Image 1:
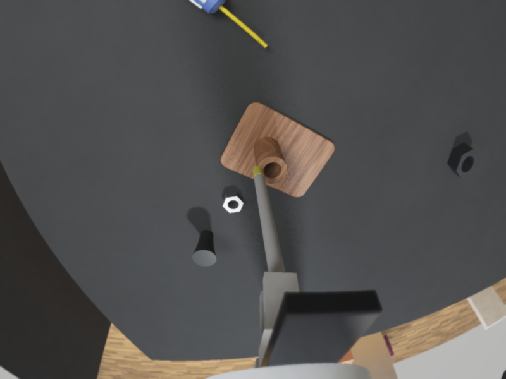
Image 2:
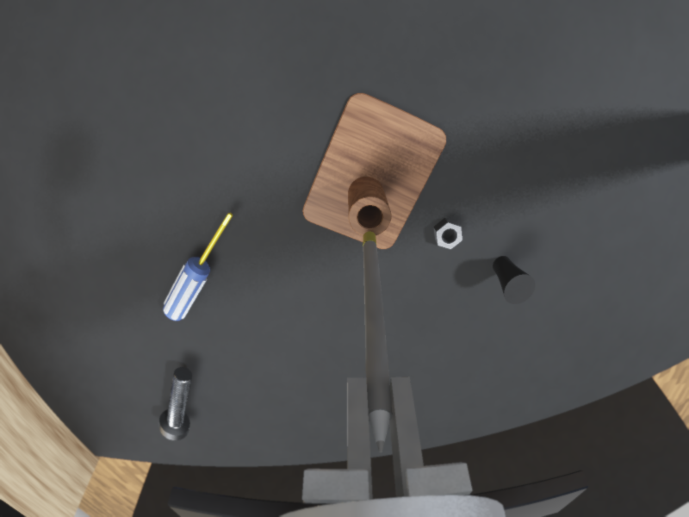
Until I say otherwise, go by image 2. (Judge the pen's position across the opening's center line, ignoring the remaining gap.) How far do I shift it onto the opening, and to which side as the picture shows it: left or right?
2.3 mm to the right
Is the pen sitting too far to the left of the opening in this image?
Yes
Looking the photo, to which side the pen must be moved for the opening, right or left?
Right
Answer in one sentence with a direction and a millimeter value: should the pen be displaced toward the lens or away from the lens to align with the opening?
It should be displaced 12.3 mm toward the lens.
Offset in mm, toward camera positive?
-12.3 mm
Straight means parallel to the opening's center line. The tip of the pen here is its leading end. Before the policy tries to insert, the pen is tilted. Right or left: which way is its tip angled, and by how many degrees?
Right, 2 degrees
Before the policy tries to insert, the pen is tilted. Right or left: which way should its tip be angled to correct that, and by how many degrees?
Left, 2 degrees
